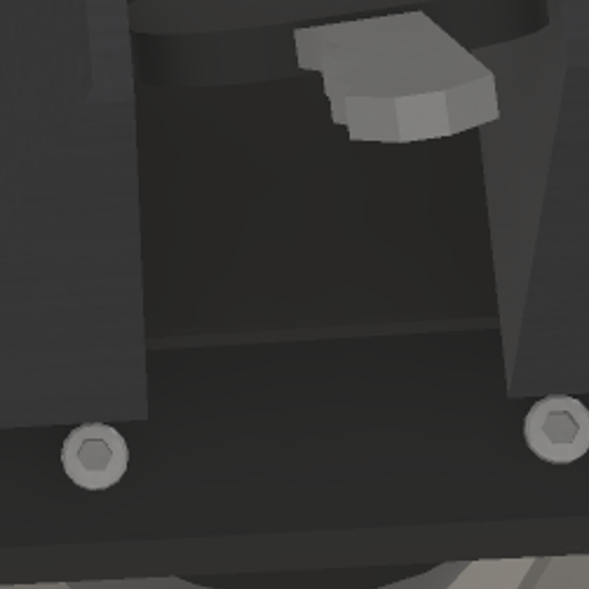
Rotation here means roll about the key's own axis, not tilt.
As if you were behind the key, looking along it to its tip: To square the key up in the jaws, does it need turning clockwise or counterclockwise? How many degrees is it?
4 degrees counterclockwise

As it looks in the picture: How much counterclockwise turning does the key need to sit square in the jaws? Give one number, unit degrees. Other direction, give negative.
-4

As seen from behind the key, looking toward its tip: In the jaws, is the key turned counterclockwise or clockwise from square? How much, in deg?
4 degrees clockwise
